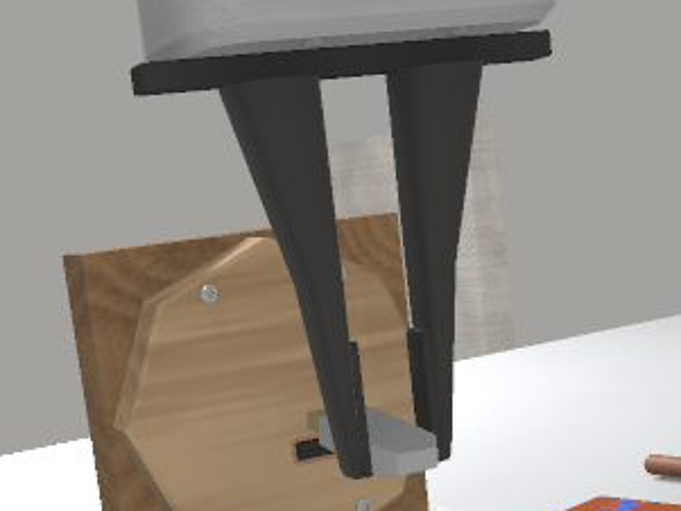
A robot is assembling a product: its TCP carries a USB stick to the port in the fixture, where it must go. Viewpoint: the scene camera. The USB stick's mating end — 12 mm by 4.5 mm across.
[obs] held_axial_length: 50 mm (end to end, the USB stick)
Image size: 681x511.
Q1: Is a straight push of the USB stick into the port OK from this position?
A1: Not yet. Tilt the USB stick's tail end 5° toward the top of the picture, pivoting on its tip. Move the USB stick 8.8 mm toward the bottom of the picture and 4.3 mm away from the viewer. Then guide it straight in.

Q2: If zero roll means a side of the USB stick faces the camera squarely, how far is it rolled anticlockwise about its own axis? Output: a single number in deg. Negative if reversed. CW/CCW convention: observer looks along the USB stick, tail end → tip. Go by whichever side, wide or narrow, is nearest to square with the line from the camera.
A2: 34

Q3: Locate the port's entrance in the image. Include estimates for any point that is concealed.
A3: (317, 447)

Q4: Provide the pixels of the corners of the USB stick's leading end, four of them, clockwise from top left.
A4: (305, 411), (347, 403), (349, 420), (307, 428)

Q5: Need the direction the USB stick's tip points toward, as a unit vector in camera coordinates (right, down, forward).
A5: [-0.38, -0.21, 0.90]

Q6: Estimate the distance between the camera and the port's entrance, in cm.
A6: 33.9 cm

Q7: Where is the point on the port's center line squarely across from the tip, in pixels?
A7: (331, 452)

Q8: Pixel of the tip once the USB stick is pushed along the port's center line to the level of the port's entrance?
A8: (313, 412)
